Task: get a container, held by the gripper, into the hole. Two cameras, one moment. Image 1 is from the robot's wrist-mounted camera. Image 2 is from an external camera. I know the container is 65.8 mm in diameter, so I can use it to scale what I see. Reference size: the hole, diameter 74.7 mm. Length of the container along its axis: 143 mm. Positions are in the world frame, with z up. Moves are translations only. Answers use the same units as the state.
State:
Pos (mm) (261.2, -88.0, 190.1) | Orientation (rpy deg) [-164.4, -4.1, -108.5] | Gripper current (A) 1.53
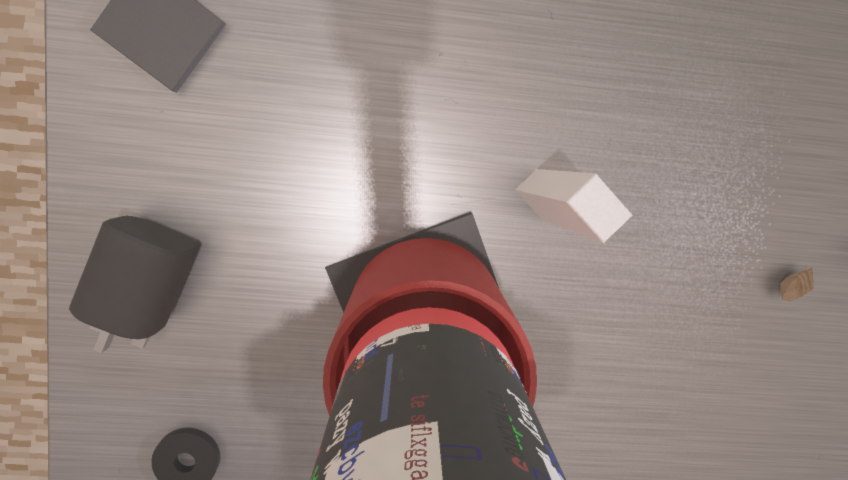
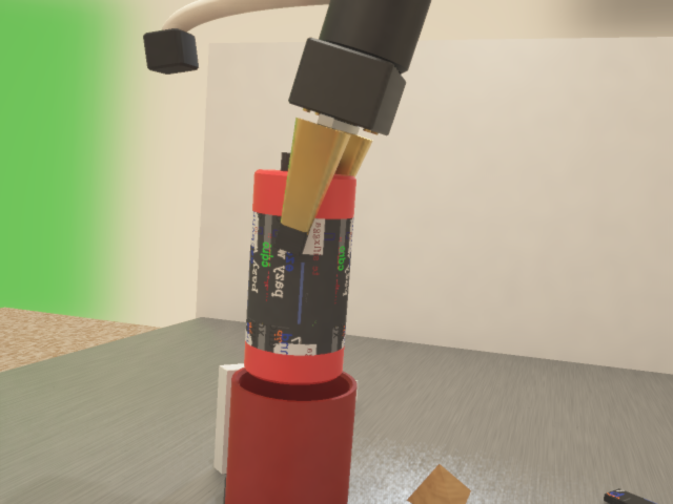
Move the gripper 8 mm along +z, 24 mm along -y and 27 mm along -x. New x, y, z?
(234.2, -112.0, 198.1)

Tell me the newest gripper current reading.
1.53 A
